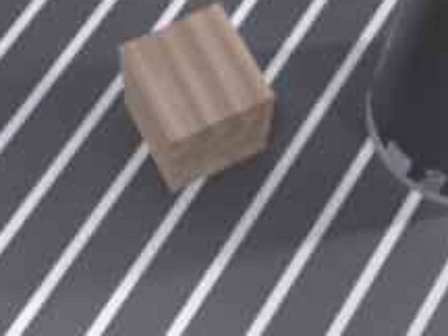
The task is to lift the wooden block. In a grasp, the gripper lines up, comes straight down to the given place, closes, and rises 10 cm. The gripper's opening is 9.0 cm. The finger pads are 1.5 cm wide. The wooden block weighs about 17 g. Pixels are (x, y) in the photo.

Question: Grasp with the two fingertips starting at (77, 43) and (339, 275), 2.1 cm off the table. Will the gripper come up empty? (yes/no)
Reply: no
